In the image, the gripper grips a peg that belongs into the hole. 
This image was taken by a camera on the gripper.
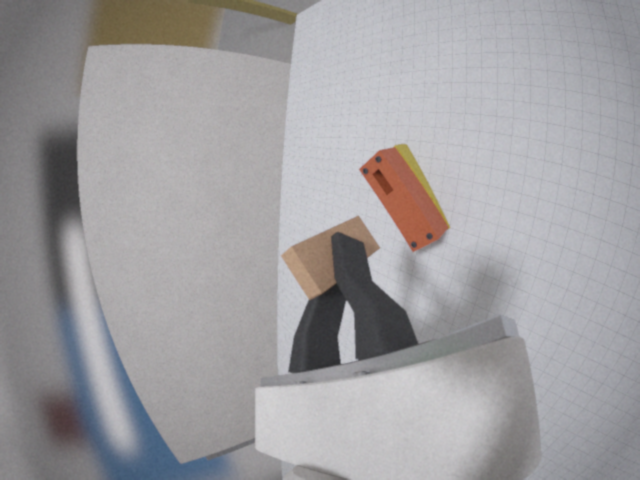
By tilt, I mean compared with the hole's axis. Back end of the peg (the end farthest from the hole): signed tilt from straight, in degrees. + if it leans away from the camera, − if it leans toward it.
-9°

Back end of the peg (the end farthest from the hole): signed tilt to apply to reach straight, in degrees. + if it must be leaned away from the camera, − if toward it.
9°

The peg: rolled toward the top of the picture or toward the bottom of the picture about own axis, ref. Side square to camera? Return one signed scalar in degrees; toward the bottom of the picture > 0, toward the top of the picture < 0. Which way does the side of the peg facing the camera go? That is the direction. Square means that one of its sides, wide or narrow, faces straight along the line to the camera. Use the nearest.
-3

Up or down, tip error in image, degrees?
Down 2°

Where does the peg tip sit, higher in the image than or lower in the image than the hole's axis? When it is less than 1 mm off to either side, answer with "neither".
Lower

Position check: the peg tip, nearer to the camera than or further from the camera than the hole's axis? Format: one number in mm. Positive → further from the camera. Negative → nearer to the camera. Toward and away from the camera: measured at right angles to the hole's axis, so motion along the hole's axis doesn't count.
-23.4

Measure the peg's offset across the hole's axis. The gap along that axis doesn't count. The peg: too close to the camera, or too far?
Too close

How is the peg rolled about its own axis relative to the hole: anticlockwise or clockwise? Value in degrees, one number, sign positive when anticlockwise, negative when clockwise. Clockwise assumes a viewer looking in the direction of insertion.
1

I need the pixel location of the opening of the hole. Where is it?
[382, 182]

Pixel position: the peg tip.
[365, 234]

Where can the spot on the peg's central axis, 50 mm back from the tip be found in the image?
[306, 270]

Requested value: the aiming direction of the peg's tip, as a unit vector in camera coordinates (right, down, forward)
[0.59, -0.29, 0.75]

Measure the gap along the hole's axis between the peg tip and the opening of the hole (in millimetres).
76.7 mm

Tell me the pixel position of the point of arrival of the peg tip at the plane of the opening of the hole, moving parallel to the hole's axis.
[420, 199]

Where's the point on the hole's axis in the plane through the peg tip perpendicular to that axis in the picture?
[318, 208]

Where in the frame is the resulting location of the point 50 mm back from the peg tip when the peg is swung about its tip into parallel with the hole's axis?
[296, 277]
